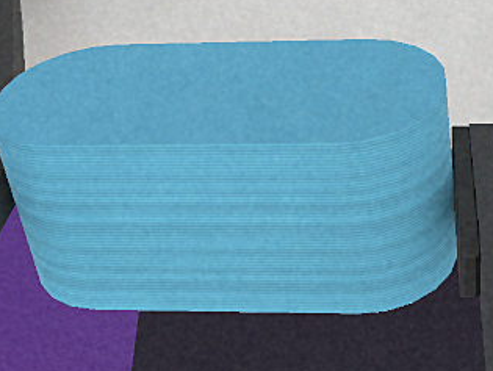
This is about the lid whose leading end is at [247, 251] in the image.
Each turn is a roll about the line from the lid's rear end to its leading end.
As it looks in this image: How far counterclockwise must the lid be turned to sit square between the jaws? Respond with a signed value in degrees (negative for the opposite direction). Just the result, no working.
7
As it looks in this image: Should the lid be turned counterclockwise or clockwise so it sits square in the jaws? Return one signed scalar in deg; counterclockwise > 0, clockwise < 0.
7
